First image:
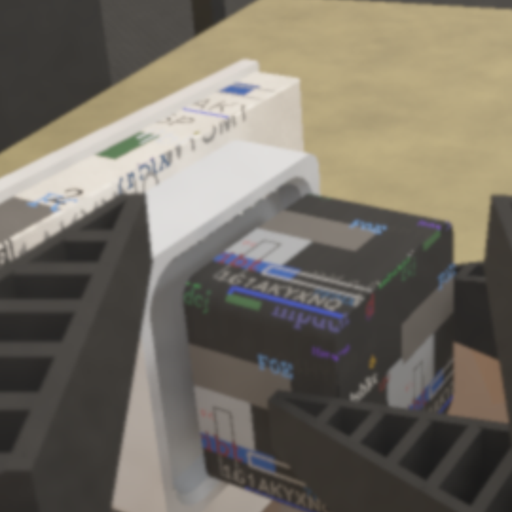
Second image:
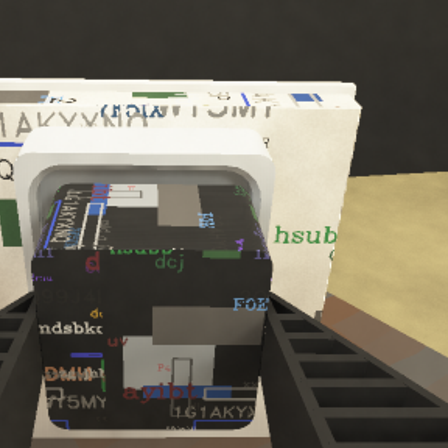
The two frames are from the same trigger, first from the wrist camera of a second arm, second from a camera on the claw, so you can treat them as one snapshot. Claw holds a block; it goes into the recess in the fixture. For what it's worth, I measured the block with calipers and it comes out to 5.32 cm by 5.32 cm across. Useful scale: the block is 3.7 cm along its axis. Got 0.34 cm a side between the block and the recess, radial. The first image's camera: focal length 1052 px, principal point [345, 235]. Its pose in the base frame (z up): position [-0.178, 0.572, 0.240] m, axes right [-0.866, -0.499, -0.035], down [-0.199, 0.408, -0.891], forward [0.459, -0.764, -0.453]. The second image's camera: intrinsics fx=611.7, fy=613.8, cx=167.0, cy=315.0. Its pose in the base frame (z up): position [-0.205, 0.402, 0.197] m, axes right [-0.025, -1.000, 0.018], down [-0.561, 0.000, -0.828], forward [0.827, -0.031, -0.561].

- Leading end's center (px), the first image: [262, 331]
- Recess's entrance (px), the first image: [247, 336]
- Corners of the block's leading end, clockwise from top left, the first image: [179, 282], [315, 186], [327, 368], [206, 485]
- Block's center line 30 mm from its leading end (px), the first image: [373, 362]
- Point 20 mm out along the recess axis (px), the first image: [319, 358]
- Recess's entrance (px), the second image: [145, 270]
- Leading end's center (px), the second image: [152, 271]
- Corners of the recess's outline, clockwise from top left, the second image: [32, 171], [256, 173], [238, 351], [52, 351]
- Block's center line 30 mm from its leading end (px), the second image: [152, 330]
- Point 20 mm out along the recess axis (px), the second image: [145, 307]
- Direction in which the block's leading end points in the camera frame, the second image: [-0.02, -0.55, 0.83]
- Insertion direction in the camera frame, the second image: [-0.03, -0.56, 0.83]
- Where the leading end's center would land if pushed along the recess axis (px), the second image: [152, 266]
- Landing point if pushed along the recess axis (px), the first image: [252, 328]
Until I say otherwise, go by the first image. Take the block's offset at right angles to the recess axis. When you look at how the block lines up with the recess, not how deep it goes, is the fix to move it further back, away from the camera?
No
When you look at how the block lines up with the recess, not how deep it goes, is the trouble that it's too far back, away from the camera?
Yes
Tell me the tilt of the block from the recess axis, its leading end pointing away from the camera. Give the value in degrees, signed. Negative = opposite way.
1
